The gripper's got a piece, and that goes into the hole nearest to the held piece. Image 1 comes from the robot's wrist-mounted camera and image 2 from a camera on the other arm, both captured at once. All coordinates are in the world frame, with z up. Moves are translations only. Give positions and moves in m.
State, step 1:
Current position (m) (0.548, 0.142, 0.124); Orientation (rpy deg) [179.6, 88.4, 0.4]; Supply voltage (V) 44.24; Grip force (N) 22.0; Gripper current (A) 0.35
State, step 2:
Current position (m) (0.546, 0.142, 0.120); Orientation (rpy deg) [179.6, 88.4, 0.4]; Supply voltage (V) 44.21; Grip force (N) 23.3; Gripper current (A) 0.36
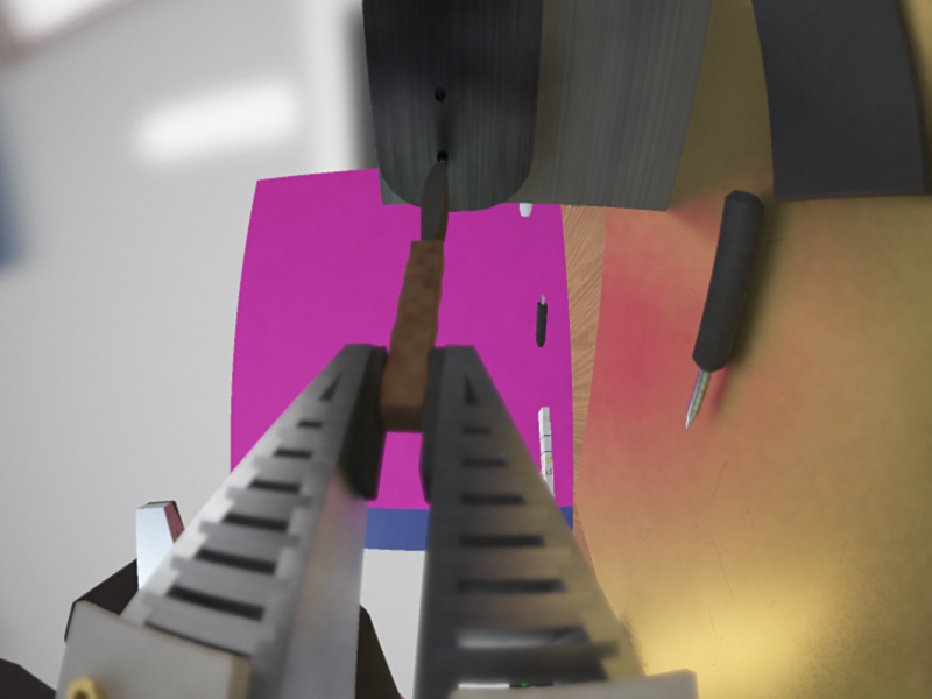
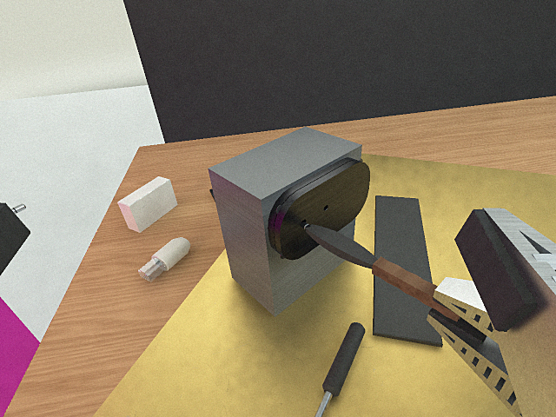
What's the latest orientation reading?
[179.6, 88.4, 0.4]

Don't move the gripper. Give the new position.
(0.546, 0.142, 0.120)
